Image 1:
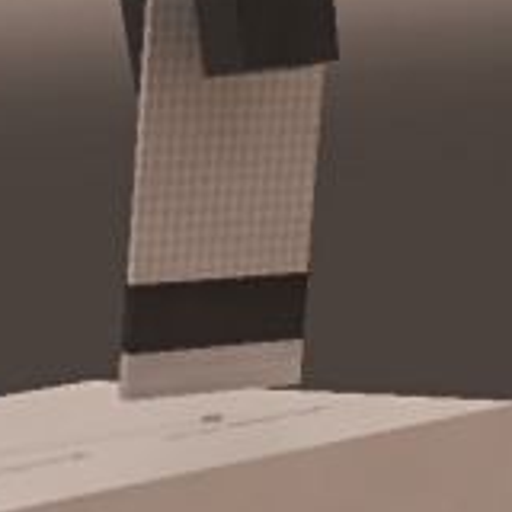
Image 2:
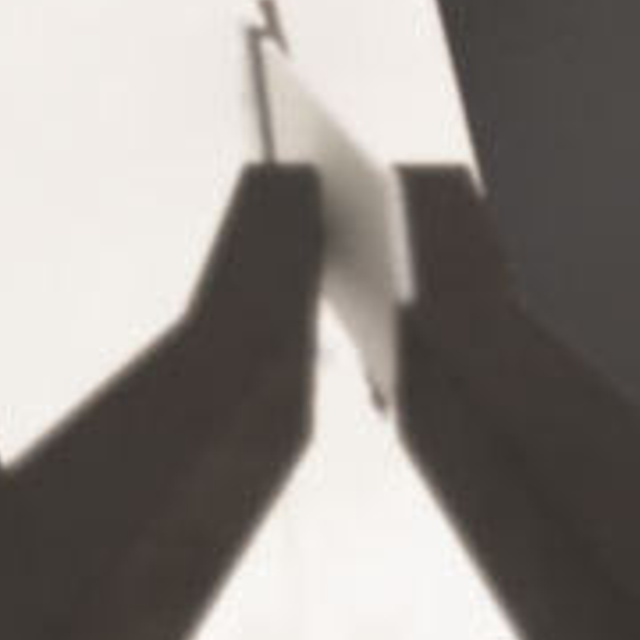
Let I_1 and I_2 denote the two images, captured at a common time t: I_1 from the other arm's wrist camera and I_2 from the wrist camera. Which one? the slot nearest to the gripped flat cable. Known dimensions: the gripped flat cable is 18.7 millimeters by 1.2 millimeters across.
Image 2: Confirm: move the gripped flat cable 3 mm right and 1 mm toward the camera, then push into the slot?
Not yet. Swing the gripped flat cable's rear end 10° left and 3° away from the camera, pivoting on its leading end. Turn it 8° counterclockwise, as seen from its rear end. Then make that move, and guide it straight in.

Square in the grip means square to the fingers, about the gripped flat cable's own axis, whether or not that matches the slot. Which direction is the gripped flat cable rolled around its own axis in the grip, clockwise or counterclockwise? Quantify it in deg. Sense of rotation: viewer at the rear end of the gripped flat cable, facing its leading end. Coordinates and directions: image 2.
counterclockwise, 7°
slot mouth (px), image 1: (245, 422)
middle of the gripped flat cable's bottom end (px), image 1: (210, 391)
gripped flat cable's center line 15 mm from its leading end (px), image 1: (223, 218)
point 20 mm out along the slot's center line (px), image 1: (230, 187)
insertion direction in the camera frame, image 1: [0.06, 0.99, 0.12]
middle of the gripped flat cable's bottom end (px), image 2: (256, 112)
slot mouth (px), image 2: (291, 90)
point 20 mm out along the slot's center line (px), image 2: (301, 164)
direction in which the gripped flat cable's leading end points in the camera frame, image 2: [-0.25, -0.21, 0.95]
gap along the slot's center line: 3 mm
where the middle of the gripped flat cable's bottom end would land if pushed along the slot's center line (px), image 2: (256, 103)
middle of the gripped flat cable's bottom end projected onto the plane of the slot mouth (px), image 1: (212, 421)
